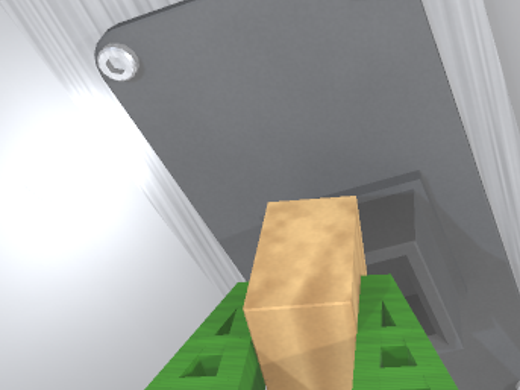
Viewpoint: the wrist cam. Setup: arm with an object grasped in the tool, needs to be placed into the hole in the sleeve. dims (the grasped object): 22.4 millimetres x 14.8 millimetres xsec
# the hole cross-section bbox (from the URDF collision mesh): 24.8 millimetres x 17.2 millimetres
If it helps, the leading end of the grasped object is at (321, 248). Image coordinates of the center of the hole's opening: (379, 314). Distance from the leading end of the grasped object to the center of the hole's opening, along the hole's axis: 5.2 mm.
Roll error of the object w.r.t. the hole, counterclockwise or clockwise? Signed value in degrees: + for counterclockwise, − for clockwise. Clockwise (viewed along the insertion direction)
-15

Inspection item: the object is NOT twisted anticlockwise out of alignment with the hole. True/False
True

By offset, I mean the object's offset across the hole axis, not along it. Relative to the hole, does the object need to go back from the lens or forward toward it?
Back from the lens, 22.9 mm.

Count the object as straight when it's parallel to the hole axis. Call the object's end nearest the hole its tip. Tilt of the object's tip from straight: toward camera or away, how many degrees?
Away, 3°

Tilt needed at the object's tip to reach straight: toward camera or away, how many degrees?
Toward, 3°

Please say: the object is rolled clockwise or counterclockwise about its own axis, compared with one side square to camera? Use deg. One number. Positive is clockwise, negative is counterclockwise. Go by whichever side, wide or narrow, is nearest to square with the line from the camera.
-13

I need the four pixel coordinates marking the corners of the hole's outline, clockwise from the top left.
(317, 284), (399, 264), (437, 341), (362, 357)

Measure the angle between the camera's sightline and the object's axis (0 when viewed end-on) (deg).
41°

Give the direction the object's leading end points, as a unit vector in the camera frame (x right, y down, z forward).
[-0.03, -0.57, 0.82]

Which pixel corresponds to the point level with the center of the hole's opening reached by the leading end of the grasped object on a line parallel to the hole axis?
(324, 228)

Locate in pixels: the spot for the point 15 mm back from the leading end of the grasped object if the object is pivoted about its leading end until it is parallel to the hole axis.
(313, 314)
